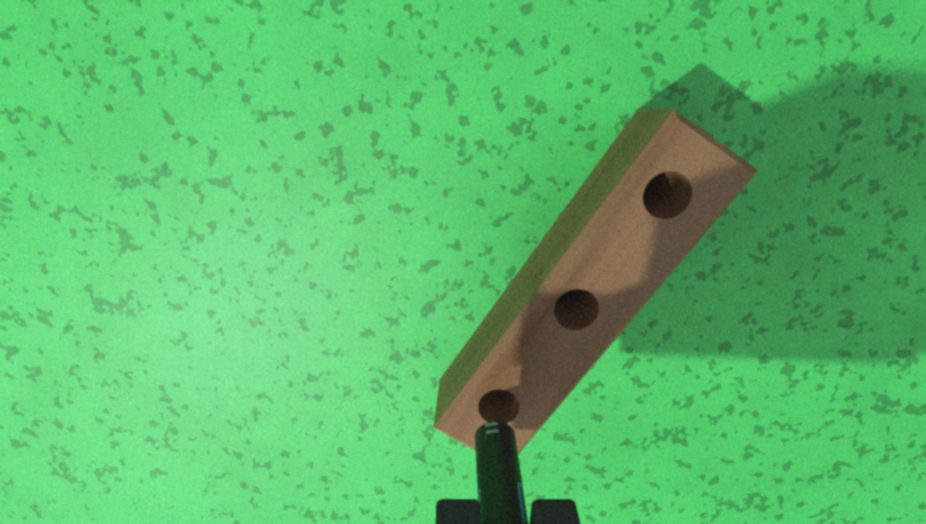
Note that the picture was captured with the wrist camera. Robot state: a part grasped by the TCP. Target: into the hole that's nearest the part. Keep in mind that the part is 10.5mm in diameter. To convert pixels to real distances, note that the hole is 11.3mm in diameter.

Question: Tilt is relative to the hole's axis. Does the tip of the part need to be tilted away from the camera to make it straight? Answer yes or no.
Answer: yes
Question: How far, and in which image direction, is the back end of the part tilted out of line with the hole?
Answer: 1.6° to the right
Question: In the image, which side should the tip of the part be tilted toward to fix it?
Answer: Right
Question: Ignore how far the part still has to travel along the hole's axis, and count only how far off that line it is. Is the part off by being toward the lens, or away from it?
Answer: Away from the lens, 2 mm.
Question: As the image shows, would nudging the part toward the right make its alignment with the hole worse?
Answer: No
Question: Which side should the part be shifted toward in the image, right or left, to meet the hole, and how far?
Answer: Right, 2 mm
